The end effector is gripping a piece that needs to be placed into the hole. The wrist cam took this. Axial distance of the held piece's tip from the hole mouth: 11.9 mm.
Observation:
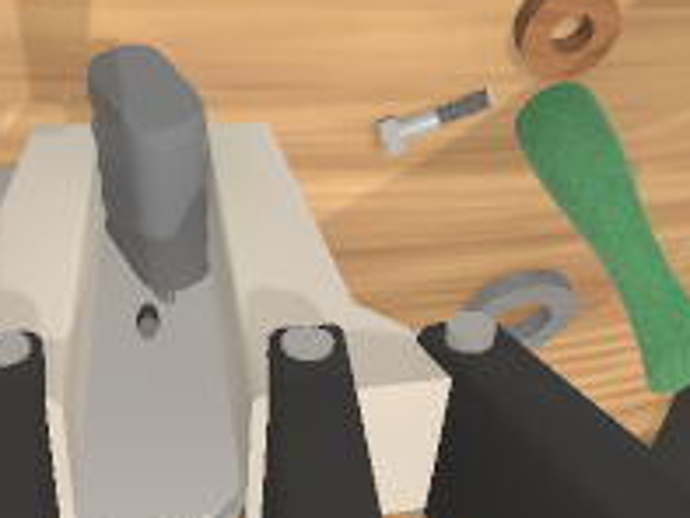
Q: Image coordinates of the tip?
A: [161, 289]

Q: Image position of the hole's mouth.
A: [148, 321]

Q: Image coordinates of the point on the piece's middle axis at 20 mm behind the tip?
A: [154, 210]

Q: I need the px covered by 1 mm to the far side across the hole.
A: 4.3

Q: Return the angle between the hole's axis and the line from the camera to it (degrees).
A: 37

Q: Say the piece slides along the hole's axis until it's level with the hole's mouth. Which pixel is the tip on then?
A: [162, 330]

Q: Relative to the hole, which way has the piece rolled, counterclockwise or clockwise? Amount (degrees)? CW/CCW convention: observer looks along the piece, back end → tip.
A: 28° counterclockwise

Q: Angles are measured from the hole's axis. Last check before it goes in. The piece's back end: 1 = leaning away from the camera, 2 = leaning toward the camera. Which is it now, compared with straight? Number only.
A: 2

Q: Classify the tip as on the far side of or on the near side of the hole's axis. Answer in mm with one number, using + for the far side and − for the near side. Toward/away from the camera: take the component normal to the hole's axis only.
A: -2.3

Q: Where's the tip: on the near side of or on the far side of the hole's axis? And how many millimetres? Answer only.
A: 2.3 mm to the near side

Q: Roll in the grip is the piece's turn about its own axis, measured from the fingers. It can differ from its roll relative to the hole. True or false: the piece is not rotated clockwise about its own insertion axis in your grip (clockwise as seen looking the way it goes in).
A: True

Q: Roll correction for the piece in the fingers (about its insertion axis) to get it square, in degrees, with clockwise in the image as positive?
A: 27°

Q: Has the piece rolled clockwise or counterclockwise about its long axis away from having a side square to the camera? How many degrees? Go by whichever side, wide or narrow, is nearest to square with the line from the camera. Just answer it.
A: 24° counterclockwise

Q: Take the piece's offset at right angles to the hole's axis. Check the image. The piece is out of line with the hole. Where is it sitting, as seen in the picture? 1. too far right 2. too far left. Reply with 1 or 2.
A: 1

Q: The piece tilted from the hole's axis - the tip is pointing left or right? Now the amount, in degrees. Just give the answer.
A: 3° right
